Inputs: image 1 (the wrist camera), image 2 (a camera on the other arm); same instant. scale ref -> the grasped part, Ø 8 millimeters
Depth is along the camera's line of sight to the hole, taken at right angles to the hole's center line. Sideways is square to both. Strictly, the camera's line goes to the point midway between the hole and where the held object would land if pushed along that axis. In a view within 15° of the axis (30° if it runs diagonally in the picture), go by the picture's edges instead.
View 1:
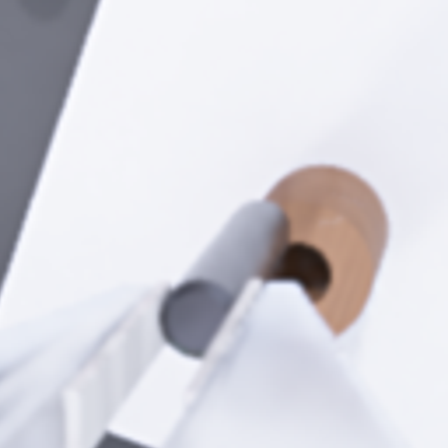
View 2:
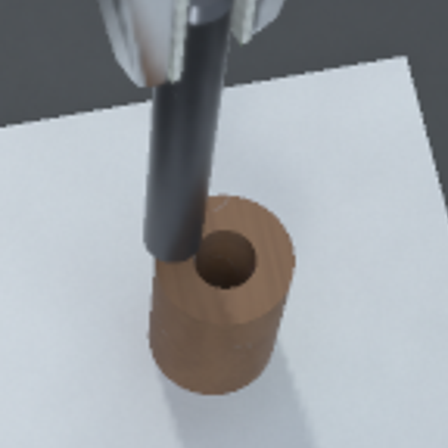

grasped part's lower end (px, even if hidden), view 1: [260, 229]
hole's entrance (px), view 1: [298, 274]
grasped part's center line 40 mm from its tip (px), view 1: [212, 300]
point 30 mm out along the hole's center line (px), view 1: [260, 347]
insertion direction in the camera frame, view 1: [0.04, -0.19, 0.98]
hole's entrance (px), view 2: [225, 259]
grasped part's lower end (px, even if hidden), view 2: [172, 240]
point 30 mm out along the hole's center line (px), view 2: [246, 138]
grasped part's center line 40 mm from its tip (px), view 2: [192, 43]
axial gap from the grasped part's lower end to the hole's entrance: 0 mm
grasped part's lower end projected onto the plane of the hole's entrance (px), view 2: [171, 242]
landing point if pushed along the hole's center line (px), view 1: [260, 228]

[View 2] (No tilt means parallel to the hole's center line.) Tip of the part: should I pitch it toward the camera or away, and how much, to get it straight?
Away, 4.1°

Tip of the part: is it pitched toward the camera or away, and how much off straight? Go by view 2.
Toward, 4.1°

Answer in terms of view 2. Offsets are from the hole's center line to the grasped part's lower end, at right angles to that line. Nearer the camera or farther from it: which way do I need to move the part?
Nearer the camera.

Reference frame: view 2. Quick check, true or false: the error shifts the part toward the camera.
False

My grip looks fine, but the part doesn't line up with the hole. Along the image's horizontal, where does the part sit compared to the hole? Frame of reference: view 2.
To the left of it.
